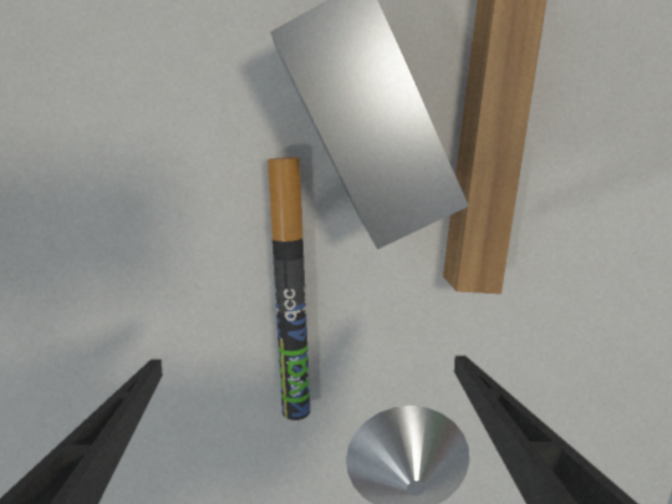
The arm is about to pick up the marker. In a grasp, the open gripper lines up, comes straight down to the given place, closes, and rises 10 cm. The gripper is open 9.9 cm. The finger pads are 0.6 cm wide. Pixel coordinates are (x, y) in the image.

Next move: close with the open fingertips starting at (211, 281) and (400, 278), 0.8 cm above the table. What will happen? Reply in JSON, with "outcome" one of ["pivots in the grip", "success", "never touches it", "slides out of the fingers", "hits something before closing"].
{"outcome": "success"}
